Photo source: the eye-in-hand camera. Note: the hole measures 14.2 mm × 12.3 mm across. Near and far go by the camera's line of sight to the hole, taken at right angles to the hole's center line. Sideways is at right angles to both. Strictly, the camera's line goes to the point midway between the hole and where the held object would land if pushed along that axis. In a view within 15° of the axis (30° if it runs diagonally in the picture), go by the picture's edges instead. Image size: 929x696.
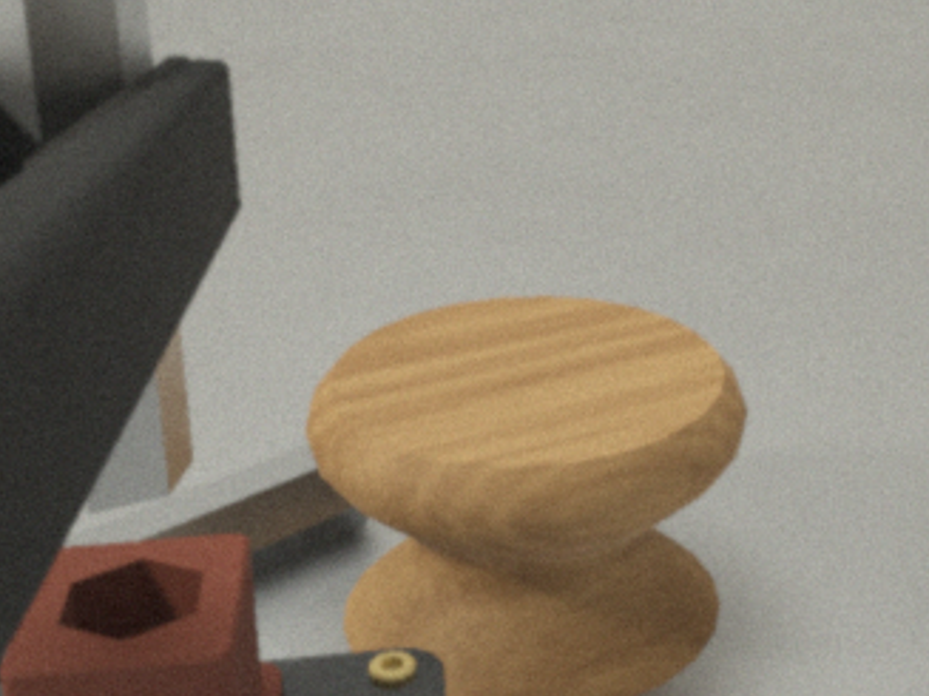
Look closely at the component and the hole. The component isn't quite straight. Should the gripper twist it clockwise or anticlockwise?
anticlockwise
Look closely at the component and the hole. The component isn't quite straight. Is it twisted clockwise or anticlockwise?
clockwise
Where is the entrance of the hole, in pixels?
(132, 597)
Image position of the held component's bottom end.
(117, 476)
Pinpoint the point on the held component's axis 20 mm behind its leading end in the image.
(92, 271)
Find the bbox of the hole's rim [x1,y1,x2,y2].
[58, 559, 203, 639]
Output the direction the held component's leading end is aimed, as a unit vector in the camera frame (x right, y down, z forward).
[-0.02, 0.94, 0.34]
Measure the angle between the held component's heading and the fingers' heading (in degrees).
90
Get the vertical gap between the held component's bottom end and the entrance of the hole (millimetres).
14
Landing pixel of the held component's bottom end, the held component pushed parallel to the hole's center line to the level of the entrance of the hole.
(132, 603)
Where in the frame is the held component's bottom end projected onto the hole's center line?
(117, 470)
